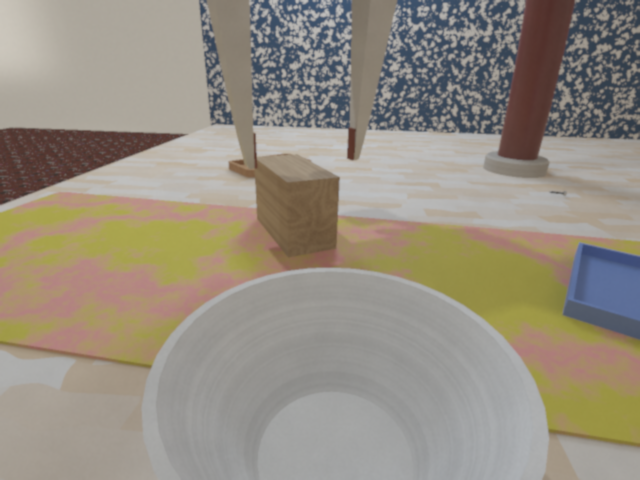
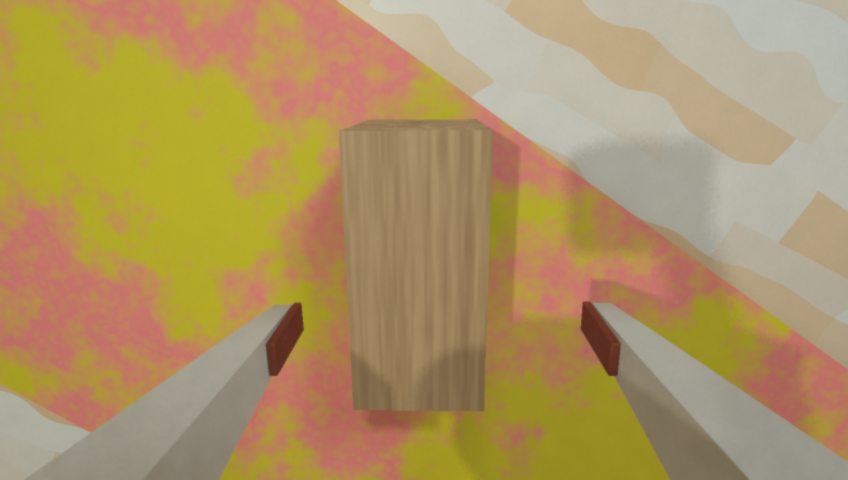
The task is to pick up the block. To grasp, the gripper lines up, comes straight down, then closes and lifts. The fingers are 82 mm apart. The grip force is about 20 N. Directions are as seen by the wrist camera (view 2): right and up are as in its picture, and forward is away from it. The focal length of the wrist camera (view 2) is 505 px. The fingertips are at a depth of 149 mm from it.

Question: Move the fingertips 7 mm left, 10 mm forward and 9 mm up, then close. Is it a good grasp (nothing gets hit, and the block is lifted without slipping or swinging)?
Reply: Yes.

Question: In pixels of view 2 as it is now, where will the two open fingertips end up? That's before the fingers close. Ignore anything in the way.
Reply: [288, 282] and [549, 280]

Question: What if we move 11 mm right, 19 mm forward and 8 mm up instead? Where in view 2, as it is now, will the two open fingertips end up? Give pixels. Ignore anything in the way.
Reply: [348, 284] and [596, 283]

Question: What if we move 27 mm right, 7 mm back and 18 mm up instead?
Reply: [391, 255] and [684, 253]

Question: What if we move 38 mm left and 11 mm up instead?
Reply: [174, 278] and [449, 277]

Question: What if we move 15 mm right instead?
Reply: [353, 316] and [632, 315]
